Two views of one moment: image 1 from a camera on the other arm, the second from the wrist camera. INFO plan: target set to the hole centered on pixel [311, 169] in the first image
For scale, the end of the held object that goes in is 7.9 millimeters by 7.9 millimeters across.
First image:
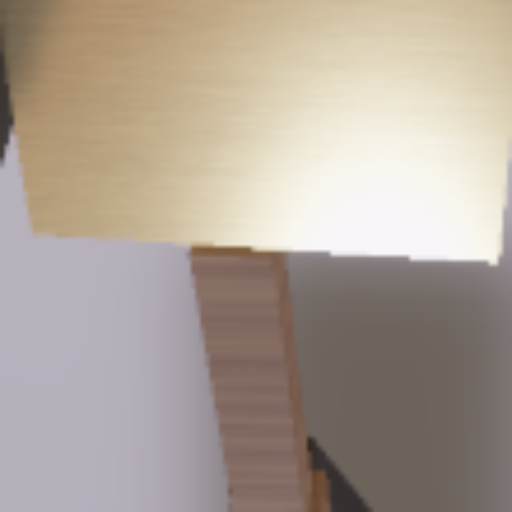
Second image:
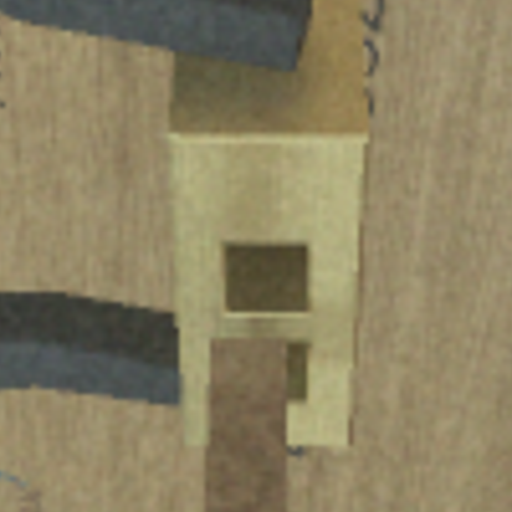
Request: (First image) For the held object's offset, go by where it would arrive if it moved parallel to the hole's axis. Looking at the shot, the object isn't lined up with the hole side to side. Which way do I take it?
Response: Right

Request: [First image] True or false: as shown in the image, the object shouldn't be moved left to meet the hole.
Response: True

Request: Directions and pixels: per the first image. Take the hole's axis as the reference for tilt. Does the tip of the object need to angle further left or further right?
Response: Further right

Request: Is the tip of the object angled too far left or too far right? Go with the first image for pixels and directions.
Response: Too far left

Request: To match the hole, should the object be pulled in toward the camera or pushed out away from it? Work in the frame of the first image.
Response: Pushed out

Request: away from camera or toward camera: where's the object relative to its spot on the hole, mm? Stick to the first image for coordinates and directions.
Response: toward camera, 1.3 mm

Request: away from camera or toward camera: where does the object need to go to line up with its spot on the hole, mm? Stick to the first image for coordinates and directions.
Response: away from camera, 1.3 mm
